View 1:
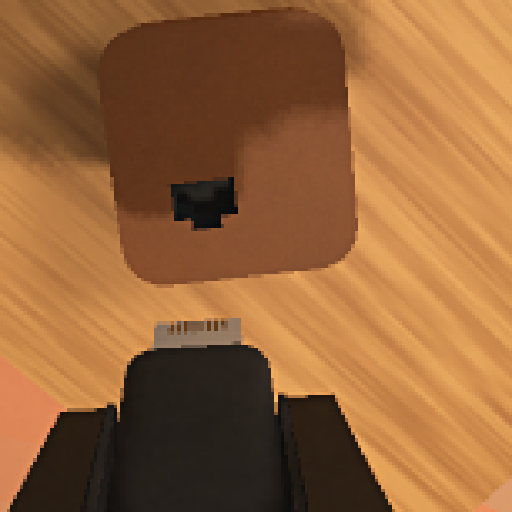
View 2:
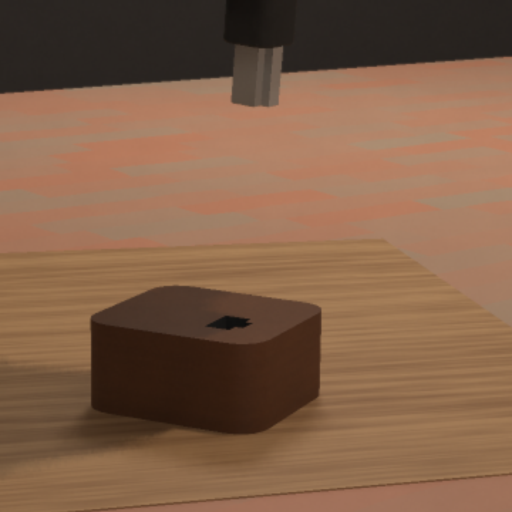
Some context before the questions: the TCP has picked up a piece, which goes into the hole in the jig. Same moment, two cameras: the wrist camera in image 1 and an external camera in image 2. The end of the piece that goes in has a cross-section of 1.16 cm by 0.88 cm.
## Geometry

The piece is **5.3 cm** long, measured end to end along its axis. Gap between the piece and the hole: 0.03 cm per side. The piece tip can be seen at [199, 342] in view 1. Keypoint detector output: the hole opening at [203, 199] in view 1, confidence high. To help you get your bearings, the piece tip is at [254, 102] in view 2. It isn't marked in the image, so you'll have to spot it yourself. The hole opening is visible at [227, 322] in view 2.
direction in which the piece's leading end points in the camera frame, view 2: [-0.11, 0.95, 0.28]
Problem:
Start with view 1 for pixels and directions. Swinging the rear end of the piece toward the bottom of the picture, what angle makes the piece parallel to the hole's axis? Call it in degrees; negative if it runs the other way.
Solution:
-3.6
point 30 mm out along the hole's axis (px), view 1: [200, 240]
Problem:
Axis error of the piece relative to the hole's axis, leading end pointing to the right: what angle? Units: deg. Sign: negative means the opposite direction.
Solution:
-0.9
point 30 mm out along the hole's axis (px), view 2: [229, 209]
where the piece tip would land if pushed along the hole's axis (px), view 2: [250, 326]
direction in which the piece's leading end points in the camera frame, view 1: [-0.10, -0.44, 0.89]
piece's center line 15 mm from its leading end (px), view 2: [258, 42]
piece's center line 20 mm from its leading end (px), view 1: [199, 412]
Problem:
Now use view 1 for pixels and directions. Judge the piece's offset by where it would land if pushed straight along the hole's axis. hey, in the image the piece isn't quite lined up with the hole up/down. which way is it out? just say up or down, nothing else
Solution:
down
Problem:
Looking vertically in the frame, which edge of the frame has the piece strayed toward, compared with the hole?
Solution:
The bottom edge
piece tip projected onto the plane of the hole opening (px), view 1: [205, 233]
